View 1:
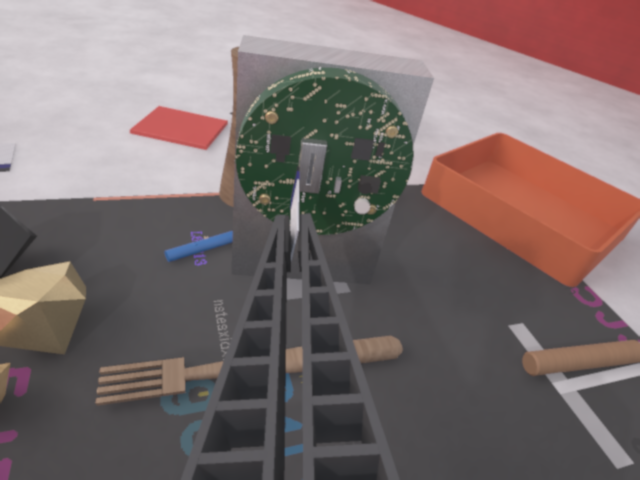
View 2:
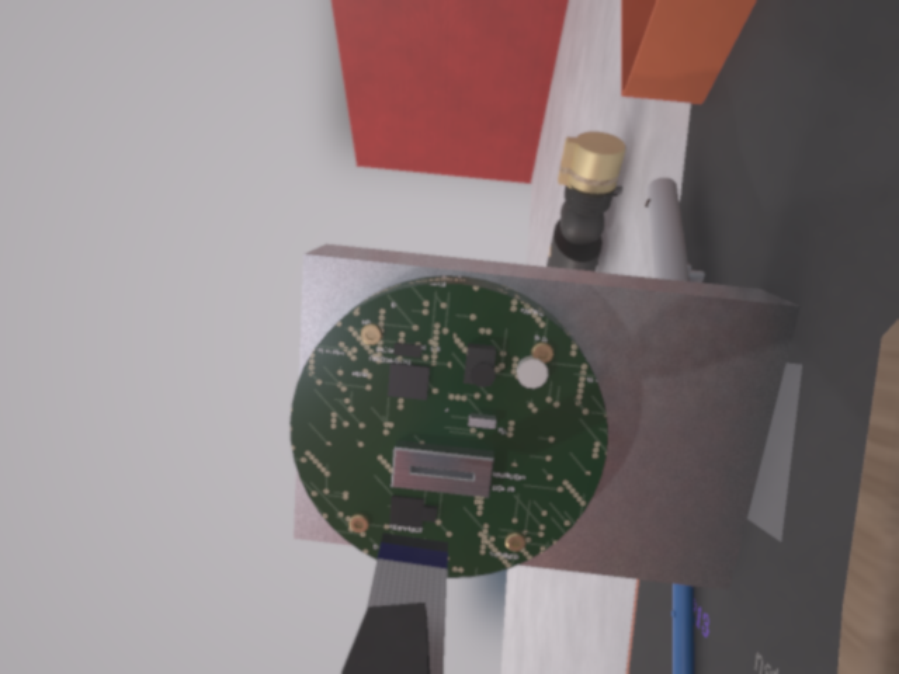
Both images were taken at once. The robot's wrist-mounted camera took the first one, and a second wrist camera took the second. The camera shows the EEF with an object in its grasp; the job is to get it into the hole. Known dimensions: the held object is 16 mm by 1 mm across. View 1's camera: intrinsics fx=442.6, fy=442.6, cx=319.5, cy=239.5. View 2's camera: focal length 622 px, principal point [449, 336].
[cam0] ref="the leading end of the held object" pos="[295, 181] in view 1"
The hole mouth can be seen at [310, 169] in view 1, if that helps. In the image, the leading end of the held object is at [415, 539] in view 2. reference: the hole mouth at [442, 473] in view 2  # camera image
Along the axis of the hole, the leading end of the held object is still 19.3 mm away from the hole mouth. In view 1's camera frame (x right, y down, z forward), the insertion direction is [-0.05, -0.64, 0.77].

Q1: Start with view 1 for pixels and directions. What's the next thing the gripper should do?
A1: Tilt the object's tail end 2.1° towards the camera, pivoting on its tip. Roll it 3.4° counterclockwise, as seen from its tail end. Shift the object 7.3 mm right and 5.6 mm away from the camera. Then guide it straight in.

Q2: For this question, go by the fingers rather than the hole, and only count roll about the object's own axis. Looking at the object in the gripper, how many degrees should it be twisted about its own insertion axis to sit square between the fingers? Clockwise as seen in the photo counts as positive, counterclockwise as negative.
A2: -14.2°
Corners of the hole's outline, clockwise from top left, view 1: [311, 153], [315, 153], [310, 184], [306, 184]
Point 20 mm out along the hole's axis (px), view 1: [312, 192]
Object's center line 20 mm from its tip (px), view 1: [294, 209]
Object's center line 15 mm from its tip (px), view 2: [410, 579]
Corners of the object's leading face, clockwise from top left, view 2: [382, 532], [448, 542], [447, 545], [382, 536]
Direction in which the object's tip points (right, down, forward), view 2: [0.02, -0.27, 0.96]
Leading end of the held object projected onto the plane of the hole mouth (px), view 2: [423, 498]
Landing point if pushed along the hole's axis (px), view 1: [295, 159]

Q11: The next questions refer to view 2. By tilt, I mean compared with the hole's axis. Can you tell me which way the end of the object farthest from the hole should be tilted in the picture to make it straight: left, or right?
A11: Left

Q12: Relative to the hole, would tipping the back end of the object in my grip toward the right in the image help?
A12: No
